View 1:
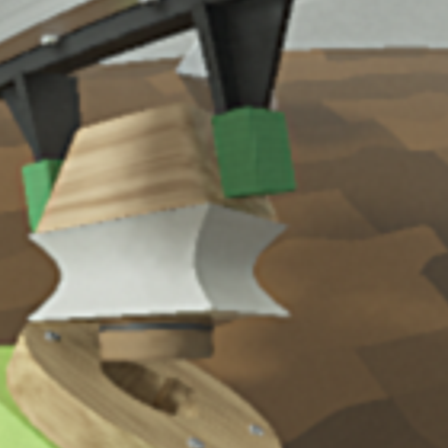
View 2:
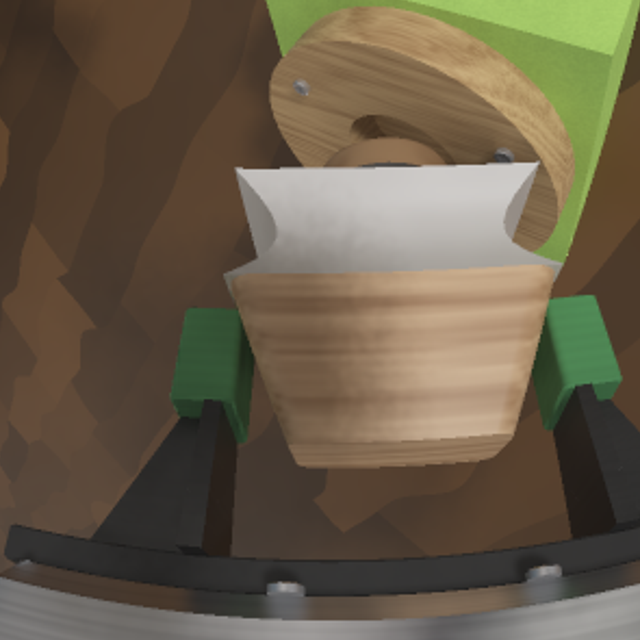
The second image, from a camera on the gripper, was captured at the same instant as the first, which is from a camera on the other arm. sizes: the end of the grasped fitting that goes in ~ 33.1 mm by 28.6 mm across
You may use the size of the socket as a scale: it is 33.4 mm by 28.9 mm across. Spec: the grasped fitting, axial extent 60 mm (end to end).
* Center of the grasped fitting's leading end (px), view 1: (156, 359)
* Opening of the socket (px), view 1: (150, 386)
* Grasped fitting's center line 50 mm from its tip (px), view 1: (153, 164)
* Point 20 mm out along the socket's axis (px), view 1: (184, 319)
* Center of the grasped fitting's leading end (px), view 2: (384, 177)
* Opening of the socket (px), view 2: (403, 159)
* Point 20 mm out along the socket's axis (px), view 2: (360, 227)
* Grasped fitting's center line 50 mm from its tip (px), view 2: (396, 400)
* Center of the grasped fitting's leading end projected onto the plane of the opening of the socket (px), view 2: (401, 149)
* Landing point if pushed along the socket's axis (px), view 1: (142, 387)
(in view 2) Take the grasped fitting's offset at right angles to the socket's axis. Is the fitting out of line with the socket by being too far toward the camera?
Yes
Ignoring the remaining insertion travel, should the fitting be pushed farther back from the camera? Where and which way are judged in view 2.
Yes.
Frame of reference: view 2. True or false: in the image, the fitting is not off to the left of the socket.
False
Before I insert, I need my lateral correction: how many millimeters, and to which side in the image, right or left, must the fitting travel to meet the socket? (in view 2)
1.6 mm, right
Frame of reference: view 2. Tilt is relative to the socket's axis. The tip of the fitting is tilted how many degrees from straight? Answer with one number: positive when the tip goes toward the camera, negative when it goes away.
-14°
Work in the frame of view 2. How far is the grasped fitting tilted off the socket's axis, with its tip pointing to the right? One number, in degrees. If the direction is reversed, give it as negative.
-28
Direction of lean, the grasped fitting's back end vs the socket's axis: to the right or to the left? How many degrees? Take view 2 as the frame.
Right, 28 degrees
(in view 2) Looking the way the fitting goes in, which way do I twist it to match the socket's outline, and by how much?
Counterclockwise, 8°
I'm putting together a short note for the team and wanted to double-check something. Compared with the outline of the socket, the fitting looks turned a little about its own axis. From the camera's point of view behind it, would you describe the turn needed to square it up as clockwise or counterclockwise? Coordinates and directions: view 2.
Counterclockwise
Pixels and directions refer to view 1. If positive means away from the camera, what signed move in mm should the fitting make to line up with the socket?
+3.6 mm
